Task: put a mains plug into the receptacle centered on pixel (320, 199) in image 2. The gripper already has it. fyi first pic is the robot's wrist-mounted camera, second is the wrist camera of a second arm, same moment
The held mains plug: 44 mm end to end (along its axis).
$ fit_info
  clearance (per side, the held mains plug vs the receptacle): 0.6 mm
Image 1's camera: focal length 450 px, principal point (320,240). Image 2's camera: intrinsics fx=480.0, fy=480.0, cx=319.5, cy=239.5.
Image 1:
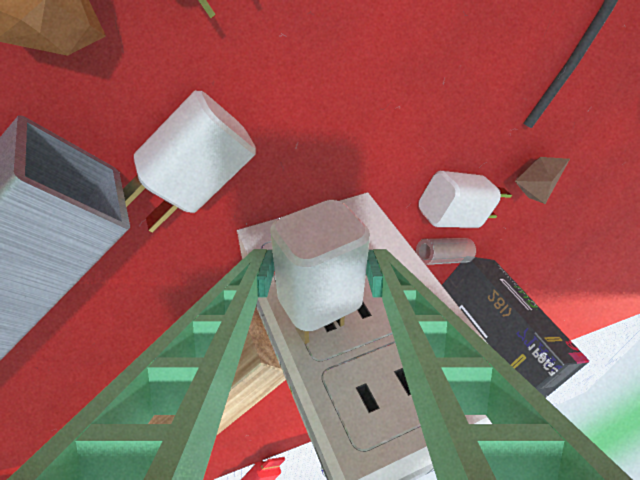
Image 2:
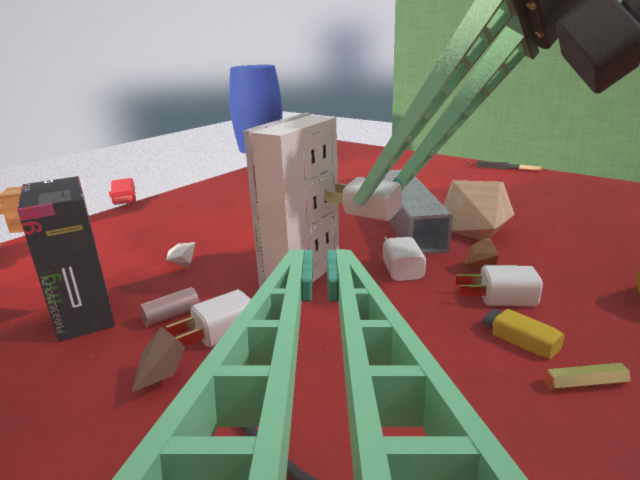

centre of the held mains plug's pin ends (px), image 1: (319,327)
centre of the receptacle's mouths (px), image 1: (344,314)
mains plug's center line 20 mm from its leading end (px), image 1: (319,288)
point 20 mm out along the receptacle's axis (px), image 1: (346,275)
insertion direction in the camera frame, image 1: [0.00, 0.70, 0.71]
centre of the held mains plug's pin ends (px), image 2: (330,191)
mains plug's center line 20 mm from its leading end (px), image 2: (358,196)
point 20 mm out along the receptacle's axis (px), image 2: (348,204)
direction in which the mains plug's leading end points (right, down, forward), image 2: [-0.85, -0.19, 0.50]
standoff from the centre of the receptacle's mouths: 1 mm
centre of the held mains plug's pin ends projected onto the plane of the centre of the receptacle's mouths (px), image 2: (328,191)
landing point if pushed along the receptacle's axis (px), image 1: (319,329)

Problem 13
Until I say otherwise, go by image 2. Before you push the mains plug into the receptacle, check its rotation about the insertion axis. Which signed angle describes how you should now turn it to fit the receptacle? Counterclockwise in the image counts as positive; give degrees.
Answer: -6.4°

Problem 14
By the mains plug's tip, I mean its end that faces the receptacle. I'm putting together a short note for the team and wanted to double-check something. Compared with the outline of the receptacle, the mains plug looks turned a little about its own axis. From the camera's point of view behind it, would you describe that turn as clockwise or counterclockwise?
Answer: Counterclockwise

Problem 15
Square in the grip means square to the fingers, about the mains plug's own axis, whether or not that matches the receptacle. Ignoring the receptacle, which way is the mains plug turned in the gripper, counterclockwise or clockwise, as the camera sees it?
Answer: It's turned counterclockwise in the gripper.

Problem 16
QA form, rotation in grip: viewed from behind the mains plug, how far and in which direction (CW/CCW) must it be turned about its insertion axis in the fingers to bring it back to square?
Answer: 29.8° CW

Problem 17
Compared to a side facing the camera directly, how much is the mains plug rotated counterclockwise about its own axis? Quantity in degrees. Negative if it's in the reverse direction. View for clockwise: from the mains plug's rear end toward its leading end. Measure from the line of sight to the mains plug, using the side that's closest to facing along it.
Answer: 27.7

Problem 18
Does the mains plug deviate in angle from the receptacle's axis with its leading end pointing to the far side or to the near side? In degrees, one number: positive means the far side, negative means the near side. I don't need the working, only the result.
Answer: 0.0

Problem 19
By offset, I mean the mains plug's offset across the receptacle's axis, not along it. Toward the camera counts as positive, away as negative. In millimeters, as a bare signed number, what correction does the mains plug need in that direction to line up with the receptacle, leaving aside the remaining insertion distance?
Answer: 8

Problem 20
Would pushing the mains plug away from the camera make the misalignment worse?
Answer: Yes

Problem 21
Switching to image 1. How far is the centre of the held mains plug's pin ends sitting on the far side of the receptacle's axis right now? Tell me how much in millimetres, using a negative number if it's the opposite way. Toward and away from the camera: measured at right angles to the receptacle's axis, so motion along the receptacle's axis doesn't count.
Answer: -6

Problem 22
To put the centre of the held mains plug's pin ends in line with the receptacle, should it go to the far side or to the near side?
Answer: far side

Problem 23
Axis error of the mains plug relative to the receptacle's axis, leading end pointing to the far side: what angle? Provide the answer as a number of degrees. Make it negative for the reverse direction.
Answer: 0.0
